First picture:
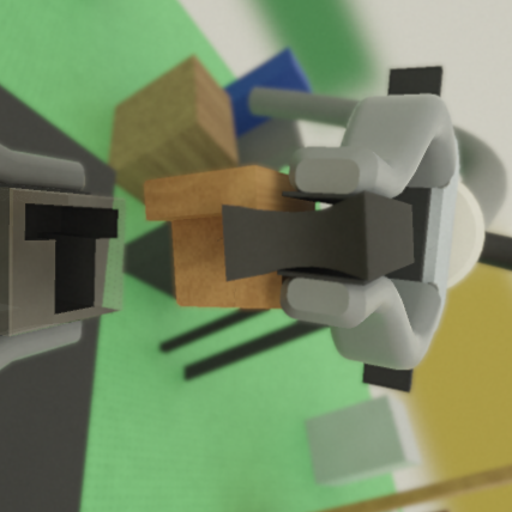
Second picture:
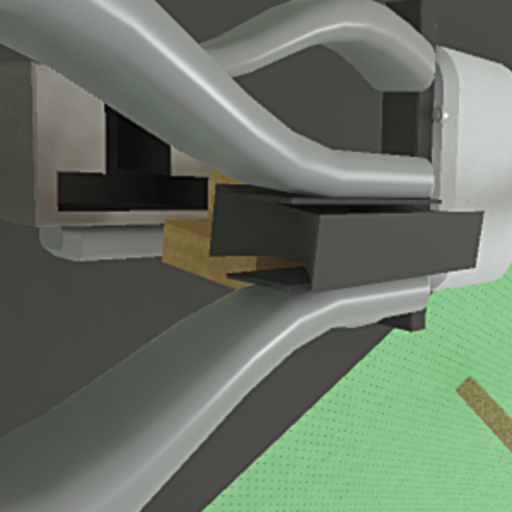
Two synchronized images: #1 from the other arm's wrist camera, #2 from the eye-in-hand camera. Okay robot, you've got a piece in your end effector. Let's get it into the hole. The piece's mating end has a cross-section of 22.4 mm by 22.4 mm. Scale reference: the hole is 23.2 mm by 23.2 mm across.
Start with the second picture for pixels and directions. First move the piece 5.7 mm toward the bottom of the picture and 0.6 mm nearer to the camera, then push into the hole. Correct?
Not yet. That move goes the wrong way. Tilt the piece's rear end 7° toward the top of the picture and 4° nearer to the camera, pivoting on its leading end. Shift the piece 5.7 mm toward the top of the picture and 0.6 mm nearer to the camera. Then push it straight in.
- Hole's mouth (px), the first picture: (76, 258)
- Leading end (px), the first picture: (188, 245)
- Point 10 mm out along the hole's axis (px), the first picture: (110, 263)
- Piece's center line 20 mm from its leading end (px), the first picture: (280, 240)
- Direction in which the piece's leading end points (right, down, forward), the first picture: [-0.91, 0.03, 0.42]
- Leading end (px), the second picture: (238, 193)
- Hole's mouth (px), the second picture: (139, 152)
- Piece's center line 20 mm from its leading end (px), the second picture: (320, 218)
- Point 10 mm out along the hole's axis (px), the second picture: (170, 154)
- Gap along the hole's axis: 29.8 mm
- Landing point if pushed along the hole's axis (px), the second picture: (140, 181)
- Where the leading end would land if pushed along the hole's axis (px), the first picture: (76, 232)
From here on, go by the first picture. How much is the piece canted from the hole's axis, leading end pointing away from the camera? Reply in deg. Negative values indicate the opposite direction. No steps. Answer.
4
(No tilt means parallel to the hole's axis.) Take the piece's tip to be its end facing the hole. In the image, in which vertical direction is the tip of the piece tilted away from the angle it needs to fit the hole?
Down
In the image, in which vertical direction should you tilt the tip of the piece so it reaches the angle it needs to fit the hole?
Up
